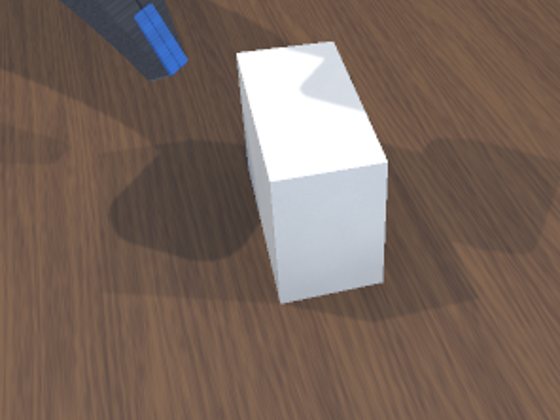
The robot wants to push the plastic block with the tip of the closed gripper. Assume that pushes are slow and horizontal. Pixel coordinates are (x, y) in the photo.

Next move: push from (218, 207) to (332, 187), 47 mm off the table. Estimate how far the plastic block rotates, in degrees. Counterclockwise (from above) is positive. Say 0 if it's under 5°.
29
